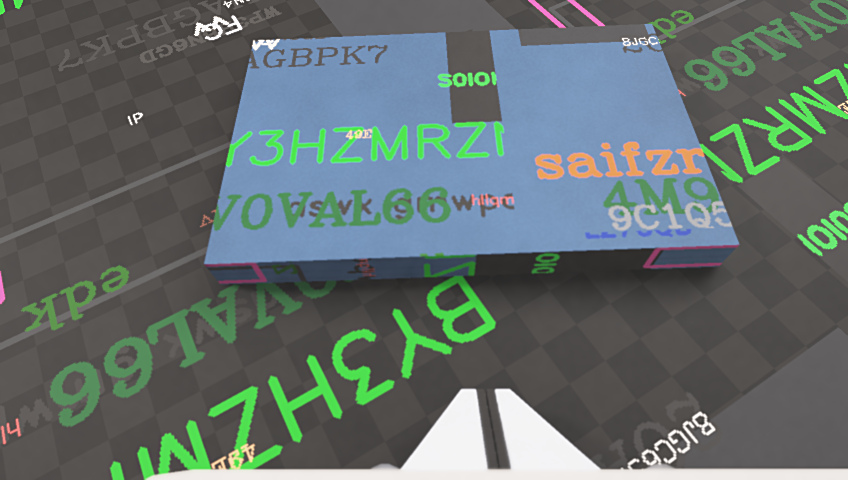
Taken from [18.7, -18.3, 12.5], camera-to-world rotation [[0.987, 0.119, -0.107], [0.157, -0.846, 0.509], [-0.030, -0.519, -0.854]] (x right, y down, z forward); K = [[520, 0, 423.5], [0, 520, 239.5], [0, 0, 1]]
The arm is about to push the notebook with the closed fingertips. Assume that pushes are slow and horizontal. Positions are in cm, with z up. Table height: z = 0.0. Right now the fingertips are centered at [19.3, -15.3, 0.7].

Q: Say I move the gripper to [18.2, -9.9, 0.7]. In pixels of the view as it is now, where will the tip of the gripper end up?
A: [466, 202]

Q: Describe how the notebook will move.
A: It slides along with almost no turn.

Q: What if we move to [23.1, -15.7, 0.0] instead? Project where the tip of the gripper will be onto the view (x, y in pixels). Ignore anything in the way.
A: [654, 456]
